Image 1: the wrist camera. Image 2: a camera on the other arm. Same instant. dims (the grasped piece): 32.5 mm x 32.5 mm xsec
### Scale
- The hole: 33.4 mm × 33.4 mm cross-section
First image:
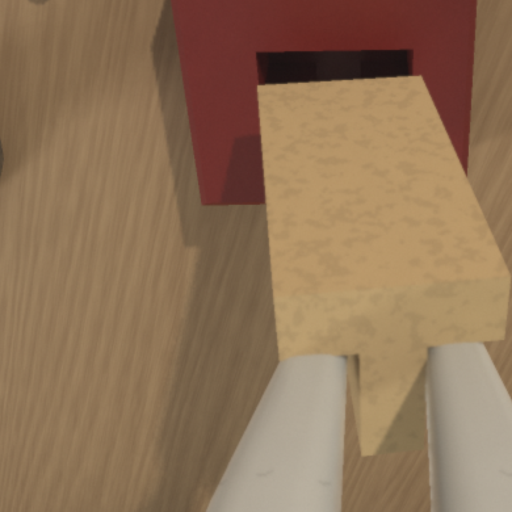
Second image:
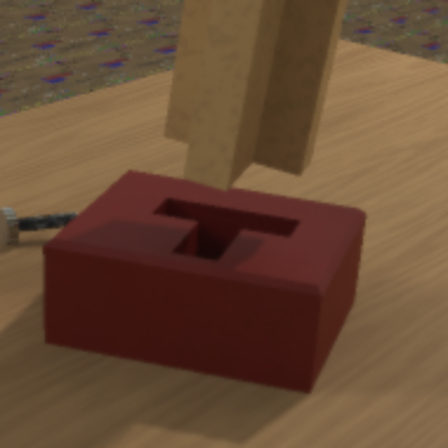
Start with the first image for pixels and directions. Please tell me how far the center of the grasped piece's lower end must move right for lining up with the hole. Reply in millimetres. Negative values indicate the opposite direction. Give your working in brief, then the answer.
Tip at [342, 154], hole at [337, 122]
Gap along the axis ≈ 15.9 mm
Pushed straight in, it lands at [343, 120]
Its miss has a component of 5.4 px right
Scale that way ≈ 4.49 px/mm
Offset = 5.4 / 4.49 = 1.2 mm
=> -1.2
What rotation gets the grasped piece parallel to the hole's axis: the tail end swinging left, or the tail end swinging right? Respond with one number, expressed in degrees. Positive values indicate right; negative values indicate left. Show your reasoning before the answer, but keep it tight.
Tip at [342, 154]
50 mm back along its center line: [375, 297]
If it were straight, that would be at [339, 299]
The difference has a component of 35.5 px right
At about 6.13 px/mm, that's 35.5 / 6.13 = 5.8 mm
Its tail end leans asin(5.8 / 50) = 7° that way, so its tip points left
=> -7
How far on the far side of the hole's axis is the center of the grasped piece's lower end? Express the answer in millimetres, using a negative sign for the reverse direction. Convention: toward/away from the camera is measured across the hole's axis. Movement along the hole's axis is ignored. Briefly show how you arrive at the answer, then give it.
The first image: tip at [342, 154], hole at [337, 122]
The second image: tip at [225, 162], hole at [214, 231]
Let g be the gap along the axis, d the offset away from the first image's camera, and s the offset to the right in the first image
s ≈ 1.2 mm
In the first image it looks 6.4 mm out along the axis: 0.44 g + 0.9 d - 0.01 s = 6.4
In the second image it looks 15.0 mm out along the axis: 0.94 g - 0.33 d - 0.11 s = 15.0
Solving: g = 15.9 mm, d = -0.6 mm
=> -0.6
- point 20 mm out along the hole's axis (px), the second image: [220, 144]
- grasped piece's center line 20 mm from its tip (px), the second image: [242, 71]
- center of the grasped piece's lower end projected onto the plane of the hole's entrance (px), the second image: [220, 231]
